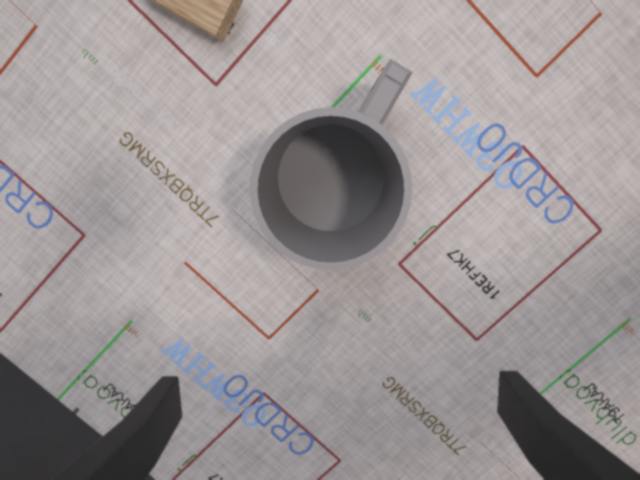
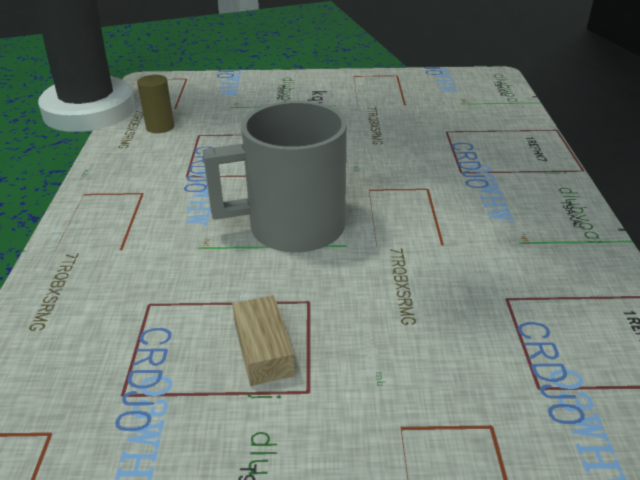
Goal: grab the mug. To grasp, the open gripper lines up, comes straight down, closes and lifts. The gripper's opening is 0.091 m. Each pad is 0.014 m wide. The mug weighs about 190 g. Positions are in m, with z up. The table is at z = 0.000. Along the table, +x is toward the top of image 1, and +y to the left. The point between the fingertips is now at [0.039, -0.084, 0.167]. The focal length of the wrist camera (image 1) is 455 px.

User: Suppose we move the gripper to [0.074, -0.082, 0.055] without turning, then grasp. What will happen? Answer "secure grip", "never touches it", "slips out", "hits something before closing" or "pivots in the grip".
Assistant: secure grip
